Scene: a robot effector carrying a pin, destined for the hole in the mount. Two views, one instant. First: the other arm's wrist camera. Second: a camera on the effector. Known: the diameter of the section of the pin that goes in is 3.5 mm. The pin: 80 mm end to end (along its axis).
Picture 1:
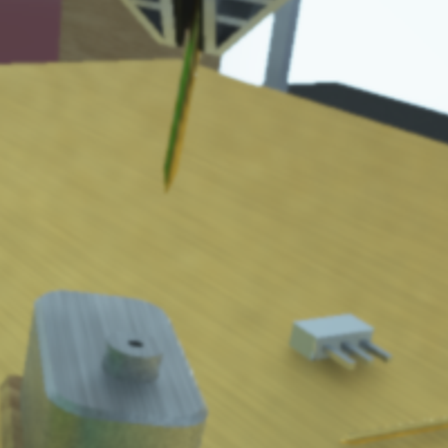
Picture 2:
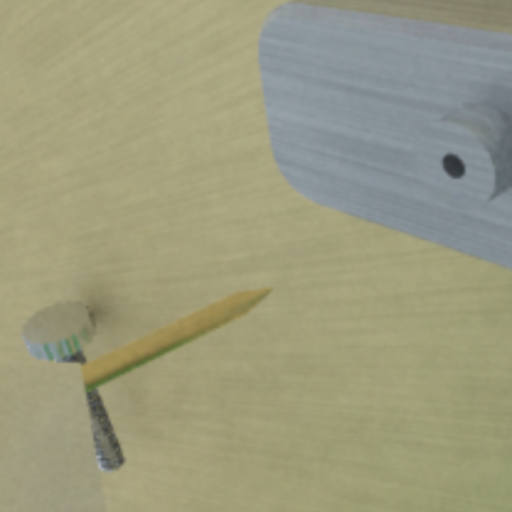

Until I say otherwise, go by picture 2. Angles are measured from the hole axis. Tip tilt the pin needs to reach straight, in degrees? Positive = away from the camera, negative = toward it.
+5°
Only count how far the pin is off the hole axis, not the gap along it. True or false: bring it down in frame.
False
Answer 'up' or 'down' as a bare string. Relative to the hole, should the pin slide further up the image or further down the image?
up
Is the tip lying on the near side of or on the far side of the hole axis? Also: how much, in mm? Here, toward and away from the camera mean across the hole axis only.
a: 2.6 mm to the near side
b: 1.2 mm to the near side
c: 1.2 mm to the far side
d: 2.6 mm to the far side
b
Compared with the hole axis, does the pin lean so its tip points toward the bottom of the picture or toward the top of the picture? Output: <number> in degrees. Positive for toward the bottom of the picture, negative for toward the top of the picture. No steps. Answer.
+4
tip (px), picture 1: [165, 193]
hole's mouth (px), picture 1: [135, 343]
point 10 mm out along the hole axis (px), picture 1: [143, 306]
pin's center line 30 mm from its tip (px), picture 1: [191, 56]
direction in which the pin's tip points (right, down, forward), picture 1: [-0.15, 0.92, 0.36]
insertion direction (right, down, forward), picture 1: [-0.16, 0.87, 0.46]
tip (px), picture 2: [271, 288]
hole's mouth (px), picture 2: [453, 166]
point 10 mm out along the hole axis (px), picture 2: [407, 193]
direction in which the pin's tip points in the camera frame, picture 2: [0.88, -0.39, 0.27]
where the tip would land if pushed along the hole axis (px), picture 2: [465, 174]
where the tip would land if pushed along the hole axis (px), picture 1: [133, 347]
